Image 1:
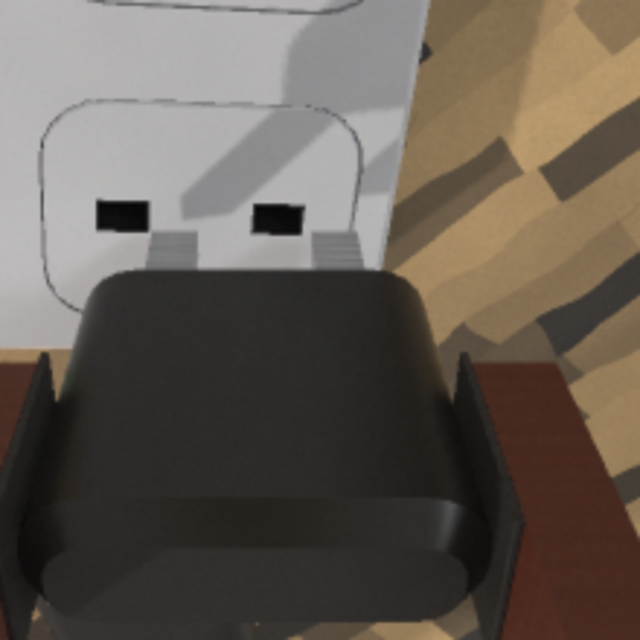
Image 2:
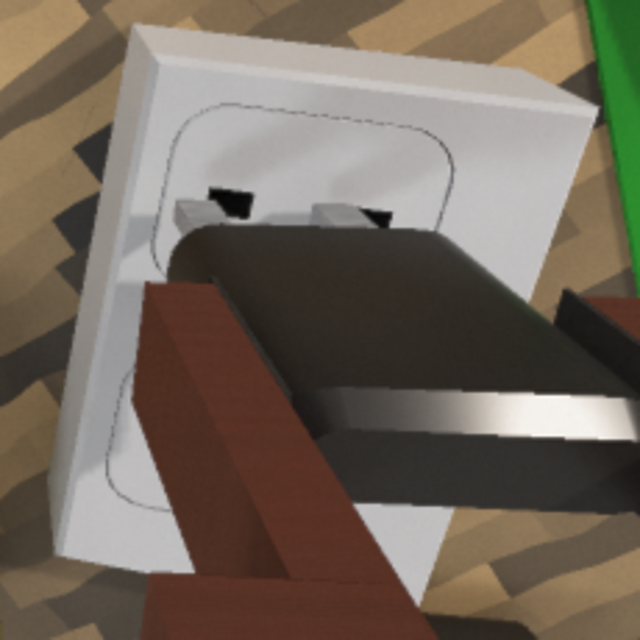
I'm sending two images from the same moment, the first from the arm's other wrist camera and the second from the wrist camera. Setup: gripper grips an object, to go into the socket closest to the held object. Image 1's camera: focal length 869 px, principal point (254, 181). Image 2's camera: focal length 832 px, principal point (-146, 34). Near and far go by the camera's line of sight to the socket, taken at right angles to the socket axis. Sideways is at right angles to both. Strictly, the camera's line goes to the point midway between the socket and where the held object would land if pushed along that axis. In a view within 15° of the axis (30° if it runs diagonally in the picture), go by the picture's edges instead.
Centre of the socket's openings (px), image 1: (201, 218)
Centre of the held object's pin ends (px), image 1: (254, 241)
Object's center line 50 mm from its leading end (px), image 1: (254, 540)
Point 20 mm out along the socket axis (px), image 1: (207, 302)
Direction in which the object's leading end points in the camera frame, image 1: [0.00, -0.47, 0.88]
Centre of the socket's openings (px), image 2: (296, 213)
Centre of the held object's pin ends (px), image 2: (260, 211)
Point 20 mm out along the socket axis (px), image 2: (345, 277)
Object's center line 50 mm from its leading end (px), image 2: (452, 437)
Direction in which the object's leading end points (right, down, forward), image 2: [0.05, -0.28, 0.96]
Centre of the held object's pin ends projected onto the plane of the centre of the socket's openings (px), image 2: (253, 199)
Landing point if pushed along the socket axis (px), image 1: (252, 226)

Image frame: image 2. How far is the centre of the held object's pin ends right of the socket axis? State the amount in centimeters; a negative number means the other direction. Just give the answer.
-0.45

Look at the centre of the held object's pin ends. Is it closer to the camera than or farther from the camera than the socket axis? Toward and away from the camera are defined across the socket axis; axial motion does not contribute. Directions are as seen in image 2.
Closer

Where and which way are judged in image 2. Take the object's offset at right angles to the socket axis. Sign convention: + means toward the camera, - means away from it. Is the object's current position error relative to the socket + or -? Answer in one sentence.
The error is +.

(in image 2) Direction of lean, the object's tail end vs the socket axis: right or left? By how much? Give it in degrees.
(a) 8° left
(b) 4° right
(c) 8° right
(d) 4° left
b

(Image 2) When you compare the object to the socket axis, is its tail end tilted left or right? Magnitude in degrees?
Right, 4°

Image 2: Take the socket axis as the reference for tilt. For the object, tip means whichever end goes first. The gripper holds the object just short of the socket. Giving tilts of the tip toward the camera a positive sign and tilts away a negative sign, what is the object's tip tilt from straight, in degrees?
+4°

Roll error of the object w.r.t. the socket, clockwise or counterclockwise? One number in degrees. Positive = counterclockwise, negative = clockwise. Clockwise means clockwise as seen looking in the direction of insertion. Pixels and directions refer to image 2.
5

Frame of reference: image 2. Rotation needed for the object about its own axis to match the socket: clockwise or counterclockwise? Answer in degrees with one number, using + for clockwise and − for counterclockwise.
5

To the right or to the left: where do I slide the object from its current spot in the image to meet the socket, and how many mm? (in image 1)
To the left, 7.0 mm

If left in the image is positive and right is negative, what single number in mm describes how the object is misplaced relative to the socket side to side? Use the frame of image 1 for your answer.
-7.0 mm
